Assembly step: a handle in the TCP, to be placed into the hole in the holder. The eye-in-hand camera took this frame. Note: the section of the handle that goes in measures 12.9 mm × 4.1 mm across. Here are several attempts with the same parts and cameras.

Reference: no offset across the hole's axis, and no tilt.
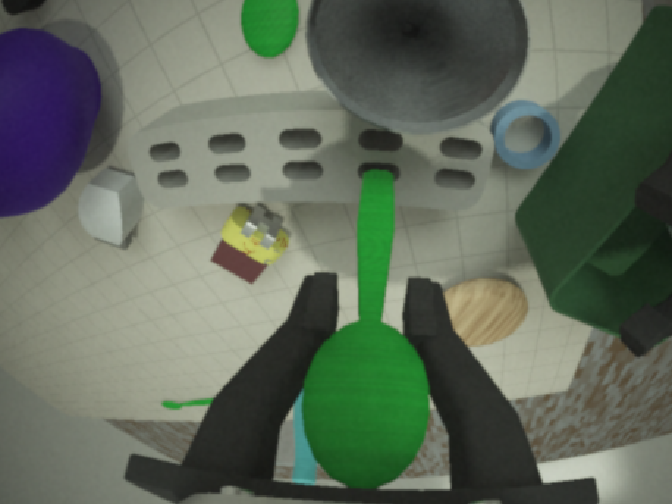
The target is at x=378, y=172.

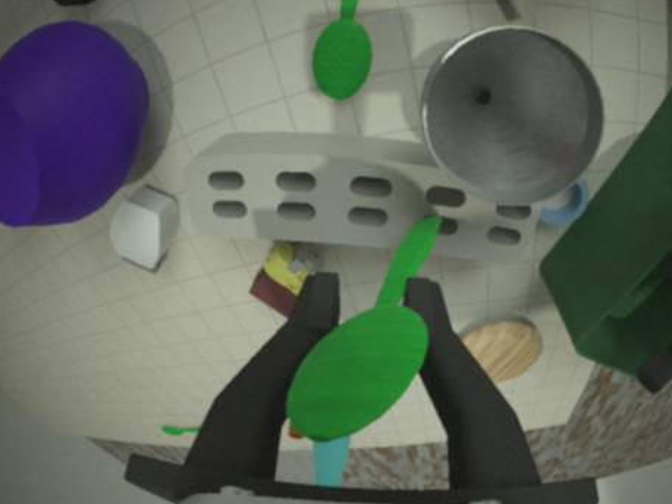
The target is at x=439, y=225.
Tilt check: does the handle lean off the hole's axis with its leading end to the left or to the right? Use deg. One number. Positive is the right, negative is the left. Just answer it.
10

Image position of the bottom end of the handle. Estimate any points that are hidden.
x=428, y=220

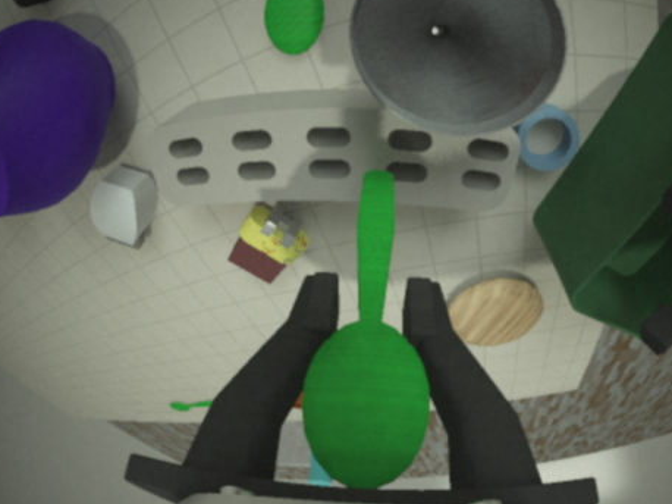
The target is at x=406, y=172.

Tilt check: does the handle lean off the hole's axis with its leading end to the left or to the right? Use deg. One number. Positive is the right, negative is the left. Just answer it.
0

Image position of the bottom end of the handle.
x=378, y=172

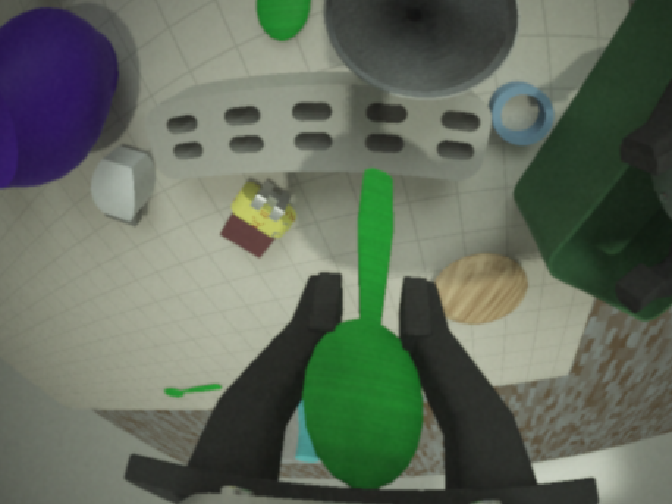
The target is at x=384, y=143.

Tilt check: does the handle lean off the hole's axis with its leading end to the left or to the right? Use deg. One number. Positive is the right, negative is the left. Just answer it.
0

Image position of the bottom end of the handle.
x=378, y=172

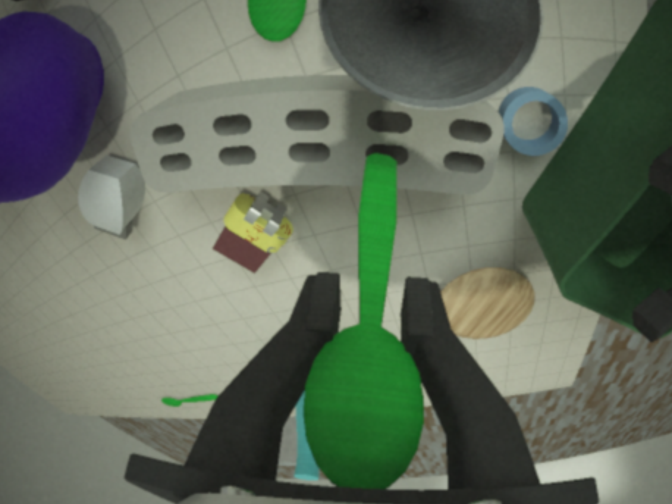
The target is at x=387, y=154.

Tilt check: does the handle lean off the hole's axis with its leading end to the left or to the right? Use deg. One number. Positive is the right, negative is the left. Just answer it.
1

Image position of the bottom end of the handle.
x=381, y=157

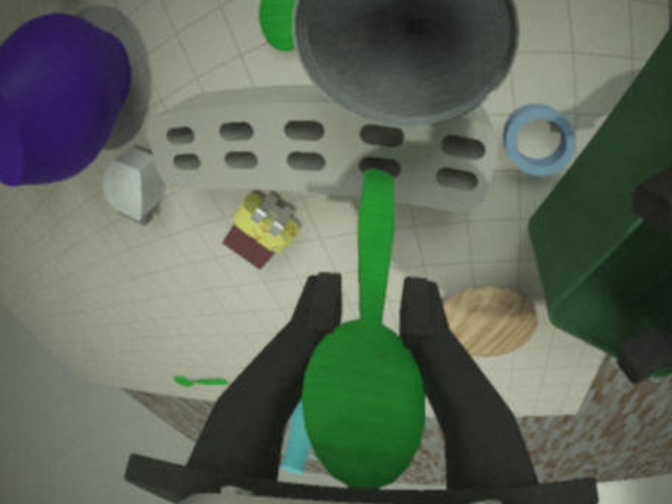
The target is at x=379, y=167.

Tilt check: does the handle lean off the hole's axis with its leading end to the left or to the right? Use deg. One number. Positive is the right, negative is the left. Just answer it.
-8

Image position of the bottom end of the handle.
x=379, y=172

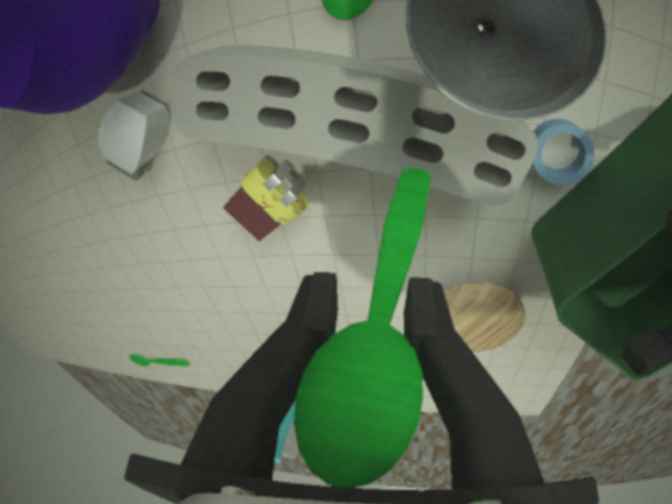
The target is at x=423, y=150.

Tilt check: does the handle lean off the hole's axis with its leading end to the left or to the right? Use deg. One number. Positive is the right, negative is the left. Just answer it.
5

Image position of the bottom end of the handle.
x=417, y=170

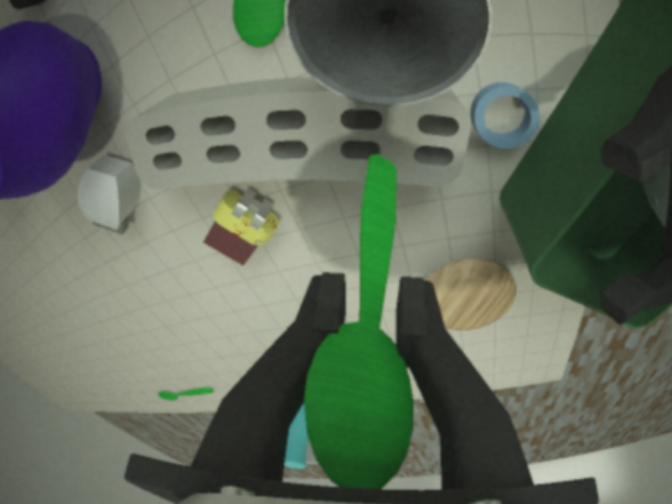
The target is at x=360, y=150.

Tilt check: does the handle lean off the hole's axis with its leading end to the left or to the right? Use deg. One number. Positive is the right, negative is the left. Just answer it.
1

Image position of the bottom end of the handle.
x=383, y=159
